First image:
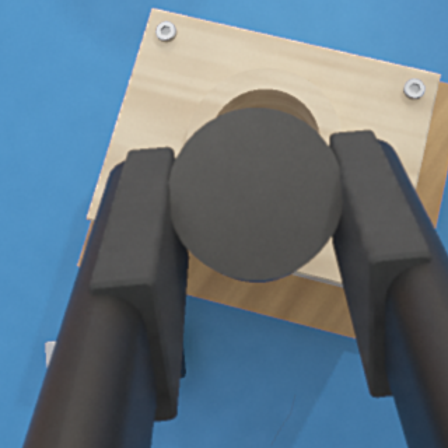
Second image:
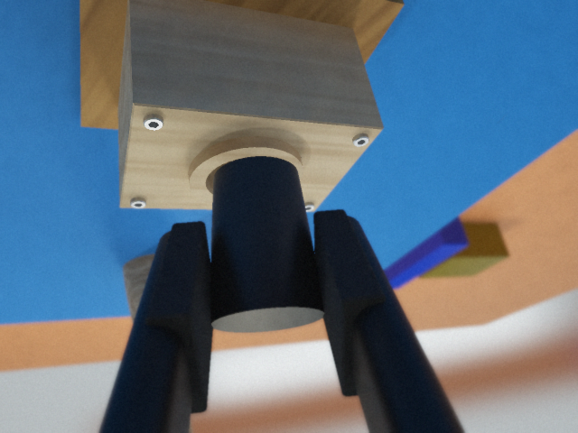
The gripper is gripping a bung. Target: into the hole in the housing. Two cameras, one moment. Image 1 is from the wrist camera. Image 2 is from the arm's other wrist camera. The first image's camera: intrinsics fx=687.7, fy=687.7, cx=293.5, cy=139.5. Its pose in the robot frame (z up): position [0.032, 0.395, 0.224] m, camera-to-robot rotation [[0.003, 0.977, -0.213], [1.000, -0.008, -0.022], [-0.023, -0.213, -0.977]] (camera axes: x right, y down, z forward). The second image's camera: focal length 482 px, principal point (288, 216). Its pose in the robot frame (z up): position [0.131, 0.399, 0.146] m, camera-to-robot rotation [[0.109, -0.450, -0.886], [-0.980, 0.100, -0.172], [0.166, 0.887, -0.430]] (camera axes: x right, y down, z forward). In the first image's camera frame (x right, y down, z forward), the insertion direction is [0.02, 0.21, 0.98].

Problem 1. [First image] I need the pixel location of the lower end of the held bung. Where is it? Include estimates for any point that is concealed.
(259, 226)
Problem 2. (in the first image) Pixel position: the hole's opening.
(264, 142)
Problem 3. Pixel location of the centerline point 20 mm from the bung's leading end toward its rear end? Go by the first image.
(257, 210)
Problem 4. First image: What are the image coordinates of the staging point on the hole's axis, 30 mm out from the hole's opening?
(254, 109)
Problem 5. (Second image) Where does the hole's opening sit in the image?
(247, 180)
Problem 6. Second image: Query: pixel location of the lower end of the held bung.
(256, 178)
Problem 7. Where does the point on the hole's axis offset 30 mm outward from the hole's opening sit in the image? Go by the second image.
(260, 268)
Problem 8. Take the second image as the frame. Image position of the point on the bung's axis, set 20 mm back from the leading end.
(262, 247)
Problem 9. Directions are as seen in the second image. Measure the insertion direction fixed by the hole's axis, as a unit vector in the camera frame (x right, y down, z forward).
[-0.17, -0.89, 0.43]
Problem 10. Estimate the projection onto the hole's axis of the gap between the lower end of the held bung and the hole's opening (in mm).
11.5
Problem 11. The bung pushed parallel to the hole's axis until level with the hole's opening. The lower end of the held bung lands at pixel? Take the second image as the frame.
(250, 143)
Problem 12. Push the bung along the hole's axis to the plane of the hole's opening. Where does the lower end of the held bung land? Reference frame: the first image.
(262, 230)
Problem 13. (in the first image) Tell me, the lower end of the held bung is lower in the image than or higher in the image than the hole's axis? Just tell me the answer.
Lower
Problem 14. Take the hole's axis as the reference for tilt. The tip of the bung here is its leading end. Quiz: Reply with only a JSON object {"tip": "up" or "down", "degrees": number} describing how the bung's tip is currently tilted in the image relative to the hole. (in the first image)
{"tip": "down", "degrees": 3}
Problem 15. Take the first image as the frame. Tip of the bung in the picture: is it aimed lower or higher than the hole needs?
lower
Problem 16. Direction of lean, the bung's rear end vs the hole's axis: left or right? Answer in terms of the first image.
Right
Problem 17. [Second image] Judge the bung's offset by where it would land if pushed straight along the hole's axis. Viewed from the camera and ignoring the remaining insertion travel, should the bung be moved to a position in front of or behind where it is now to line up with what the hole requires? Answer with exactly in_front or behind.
behind
